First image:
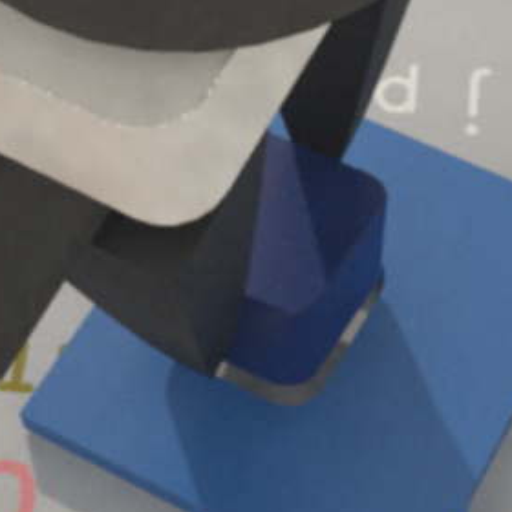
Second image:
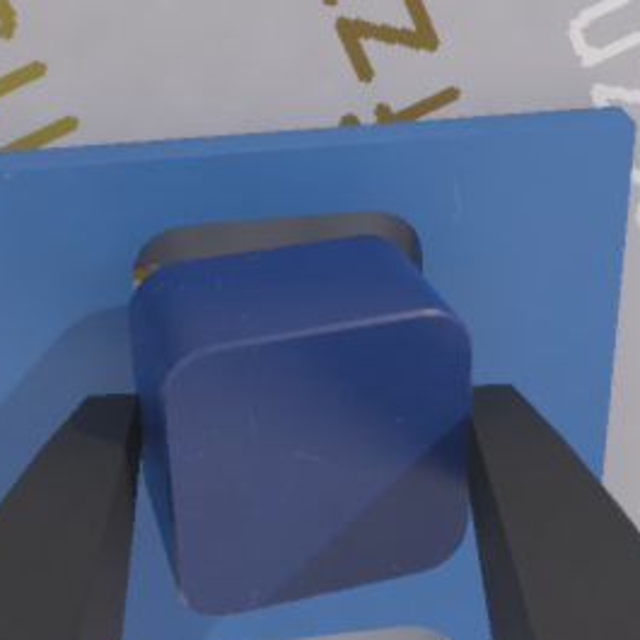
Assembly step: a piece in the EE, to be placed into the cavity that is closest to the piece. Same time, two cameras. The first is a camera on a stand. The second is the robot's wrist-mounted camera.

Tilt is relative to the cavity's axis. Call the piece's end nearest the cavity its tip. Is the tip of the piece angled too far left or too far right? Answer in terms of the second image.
Too far left
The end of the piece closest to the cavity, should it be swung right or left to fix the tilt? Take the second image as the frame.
It should be swung right.
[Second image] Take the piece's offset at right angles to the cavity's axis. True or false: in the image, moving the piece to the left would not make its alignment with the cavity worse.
False
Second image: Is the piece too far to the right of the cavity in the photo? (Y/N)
N
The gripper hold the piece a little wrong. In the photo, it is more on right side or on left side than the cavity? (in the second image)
Left side
